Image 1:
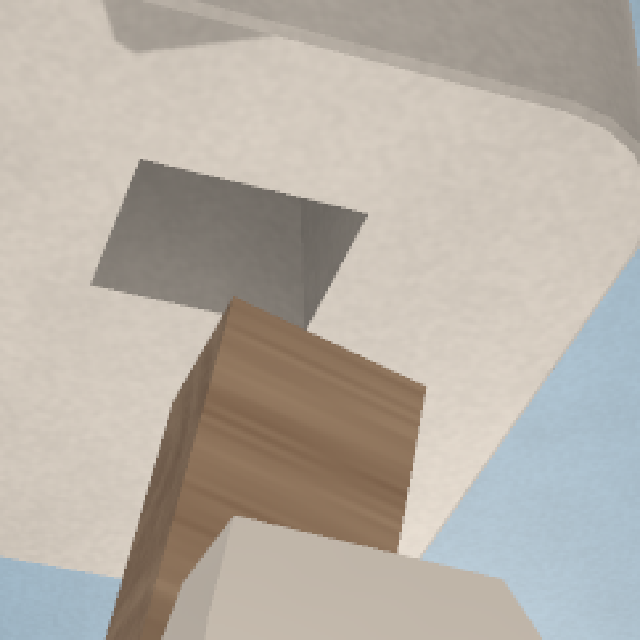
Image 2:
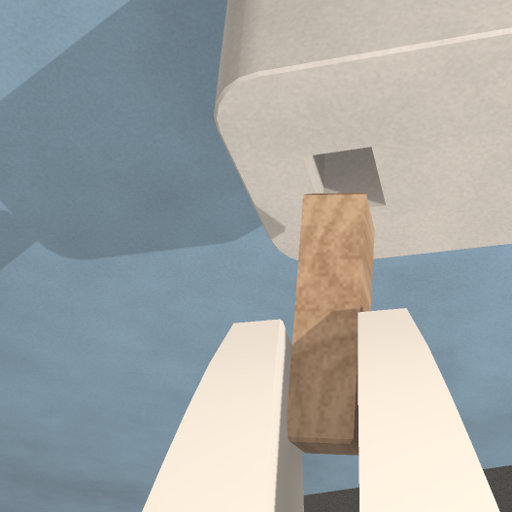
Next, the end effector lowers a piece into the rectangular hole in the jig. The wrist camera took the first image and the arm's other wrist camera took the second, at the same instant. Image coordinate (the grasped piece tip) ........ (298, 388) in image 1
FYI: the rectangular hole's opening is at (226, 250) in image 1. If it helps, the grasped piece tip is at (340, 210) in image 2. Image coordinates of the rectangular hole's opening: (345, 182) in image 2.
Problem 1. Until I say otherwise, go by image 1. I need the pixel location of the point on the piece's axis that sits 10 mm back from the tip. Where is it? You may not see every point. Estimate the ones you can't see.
(271, 505)

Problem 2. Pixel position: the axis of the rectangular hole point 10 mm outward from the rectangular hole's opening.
(227, 377)

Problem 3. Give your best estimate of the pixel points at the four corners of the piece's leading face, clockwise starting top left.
(240, 300), (414, 382), (353, 469), (186, 393)

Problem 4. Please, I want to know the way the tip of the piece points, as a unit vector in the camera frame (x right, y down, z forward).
[0.17, -0.77, 0.61]

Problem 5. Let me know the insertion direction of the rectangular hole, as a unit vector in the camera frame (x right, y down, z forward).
[-0.01, -0.87, 0.49]

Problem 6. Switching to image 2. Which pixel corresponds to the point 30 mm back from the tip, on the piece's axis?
(328, 402)

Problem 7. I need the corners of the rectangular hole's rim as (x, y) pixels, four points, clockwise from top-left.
(302, 156), (371, 146), (385, 205), (322, 213)

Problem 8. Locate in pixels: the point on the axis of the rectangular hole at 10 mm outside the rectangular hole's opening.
(344, 231)

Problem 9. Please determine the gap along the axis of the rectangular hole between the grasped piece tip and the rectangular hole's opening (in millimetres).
9.4 mm

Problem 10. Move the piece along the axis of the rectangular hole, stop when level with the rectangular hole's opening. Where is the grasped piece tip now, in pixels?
(341, 162)

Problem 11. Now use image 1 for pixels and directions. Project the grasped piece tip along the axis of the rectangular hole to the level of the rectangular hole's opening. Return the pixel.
(295, 269)

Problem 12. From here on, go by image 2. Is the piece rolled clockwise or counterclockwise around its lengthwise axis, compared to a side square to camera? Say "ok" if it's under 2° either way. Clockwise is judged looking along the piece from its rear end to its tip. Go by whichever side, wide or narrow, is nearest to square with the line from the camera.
Counterclockwise

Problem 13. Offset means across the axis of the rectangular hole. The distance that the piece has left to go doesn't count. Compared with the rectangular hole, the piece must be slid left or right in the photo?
Right

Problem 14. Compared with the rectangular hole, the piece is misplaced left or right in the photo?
Left

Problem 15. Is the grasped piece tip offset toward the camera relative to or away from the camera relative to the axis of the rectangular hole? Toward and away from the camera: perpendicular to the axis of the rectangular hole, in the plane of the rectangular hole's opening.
Toward

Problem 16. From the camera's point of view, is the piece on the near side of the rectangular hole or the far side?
The near side.

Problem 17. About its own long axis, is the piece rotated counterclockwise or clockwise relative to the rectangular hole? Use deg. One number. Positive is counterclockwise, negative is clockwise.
-4.5

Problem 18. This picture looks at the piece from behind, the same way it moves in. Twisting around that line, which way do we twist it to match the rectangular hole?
Counterclockwise.

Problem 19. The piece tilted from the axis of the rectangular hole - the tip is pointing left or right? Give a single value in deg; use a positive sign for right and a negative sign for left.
2.1

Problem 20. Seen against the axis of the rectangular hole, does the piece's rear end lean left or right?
Left

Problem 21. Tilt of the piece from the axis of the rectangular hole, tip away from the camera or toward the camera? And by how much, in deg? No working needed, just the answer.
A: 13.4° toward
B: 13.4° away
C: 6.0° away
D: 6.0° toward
A

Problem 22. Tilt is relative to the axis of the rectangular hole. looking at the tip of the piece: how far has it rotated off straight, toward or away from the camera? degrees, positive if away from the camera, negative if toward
-13.4°

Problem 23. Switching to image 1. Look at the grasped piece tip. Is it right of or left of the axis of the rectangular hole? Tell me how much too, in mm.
Right, 4.2 mm

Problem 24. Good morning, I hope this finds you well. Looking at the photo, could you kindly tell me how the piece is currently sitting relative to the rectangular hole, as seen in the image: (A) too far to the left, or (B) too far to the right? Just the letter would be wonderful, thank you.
B
